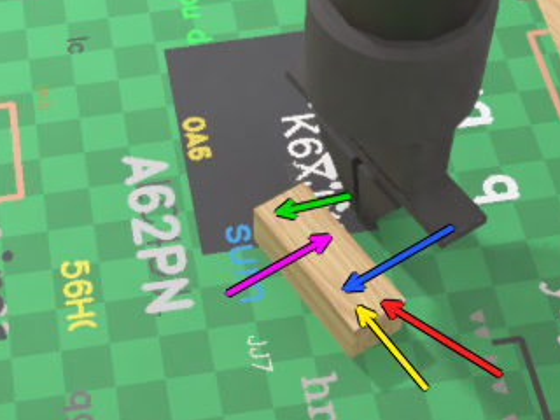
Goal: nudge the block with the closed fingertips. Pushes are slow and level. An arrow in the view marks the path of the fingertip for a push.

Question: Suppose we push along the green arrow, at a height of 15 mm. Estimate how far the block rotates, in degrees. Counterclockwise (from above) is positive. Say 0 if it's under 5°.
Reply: 31
